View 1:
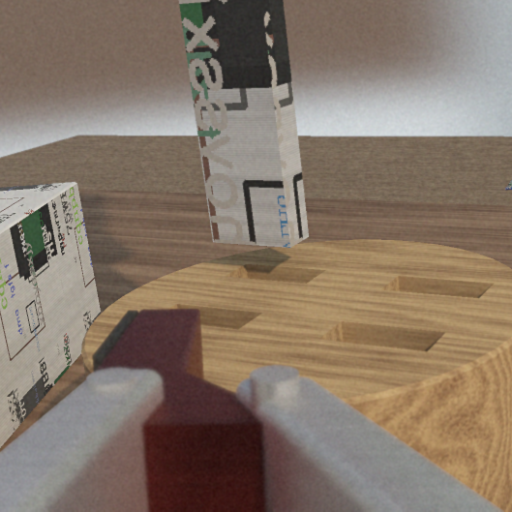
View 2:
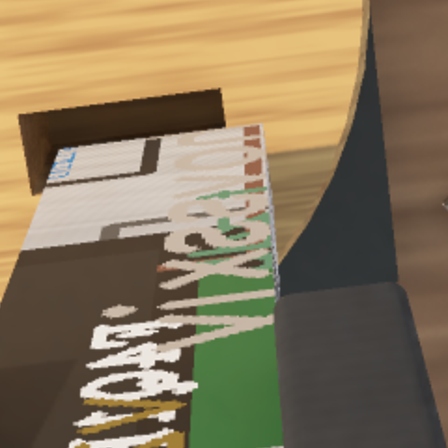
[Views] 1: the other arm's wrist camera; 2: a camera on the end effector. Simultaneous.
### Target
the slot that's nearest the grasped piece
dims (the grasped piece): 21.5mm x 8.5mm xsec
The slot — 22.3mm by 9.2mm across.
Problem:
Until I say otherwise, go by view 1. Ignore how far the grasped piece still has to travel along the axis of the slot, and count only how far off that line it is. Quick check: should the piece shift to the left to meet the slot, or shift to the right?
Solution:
It should shift to the right.

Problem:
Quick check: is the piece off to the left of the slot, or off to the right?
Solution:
It's off to the left.

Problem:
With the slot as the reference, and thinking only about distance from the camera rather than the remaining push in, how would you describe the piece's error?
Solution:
Further from the camera than the target

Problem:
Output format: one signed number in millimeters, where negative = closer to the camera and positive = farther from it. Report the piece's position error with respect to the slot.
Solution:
4.4
